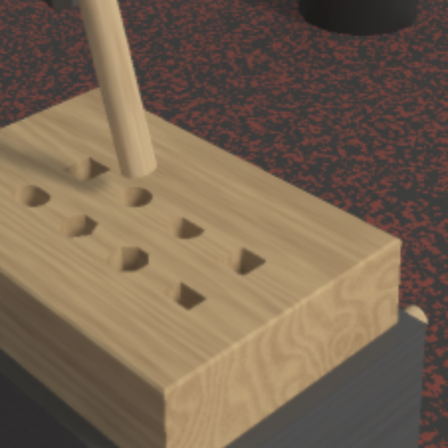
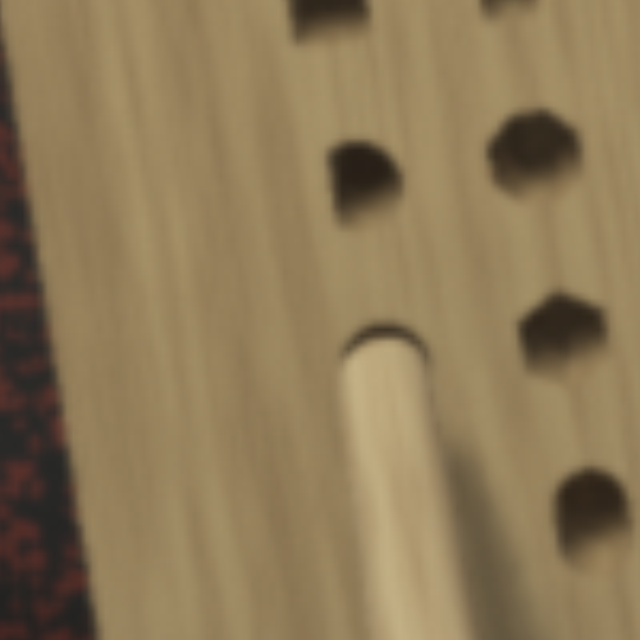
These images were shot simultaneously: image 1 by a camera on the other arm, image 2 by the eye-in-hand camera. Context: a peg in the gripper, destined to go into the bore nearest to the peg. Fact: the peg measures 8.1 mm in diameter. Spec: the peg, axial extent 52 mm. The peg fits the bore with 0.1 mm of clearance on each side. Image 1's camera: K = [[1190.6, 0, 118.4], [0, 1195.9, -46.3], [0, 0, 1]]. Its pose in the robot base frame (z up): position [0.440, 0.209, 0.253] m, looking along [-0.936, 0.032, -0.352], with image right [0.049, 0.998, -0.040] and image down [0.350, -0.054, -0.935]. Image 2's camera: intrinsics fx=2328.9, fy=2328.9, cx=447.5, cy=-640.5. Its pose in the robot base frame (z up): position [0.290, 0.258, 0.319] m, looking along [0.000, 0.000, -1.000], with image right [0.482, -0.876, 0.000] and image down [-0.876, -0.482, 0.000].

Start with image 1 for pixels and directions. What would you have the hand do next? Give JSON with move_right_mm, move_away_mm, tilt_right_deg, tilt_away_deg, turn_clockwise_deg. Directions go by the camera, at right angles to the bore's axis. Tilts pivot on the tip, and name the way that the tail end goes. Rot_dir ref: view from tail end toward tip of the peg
{"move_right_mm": -1.3, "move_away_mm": 2.3, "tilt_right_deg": 11, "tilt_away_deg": -4, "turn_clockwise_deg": 0}
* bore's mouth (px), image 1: (134, 197)
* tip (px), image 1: (138, 168)
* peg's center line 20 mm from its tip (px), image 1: (118, 87)
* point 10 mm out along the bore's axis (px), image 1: (132, 158)
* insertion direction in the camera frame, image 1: [0.04, 0.94, 0.35]
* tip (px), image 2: (384, 381)
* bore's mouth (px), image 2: (386, 368)
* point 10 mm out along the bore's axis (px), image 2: (383, 418)
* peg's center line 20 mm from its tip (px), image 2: (408, 527)
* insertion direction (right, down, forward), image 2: [0.00, 0.00, 1.00]
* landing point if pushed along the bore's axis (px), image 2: (386, 340)
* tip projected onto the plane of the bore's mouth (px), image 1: (140, 202)
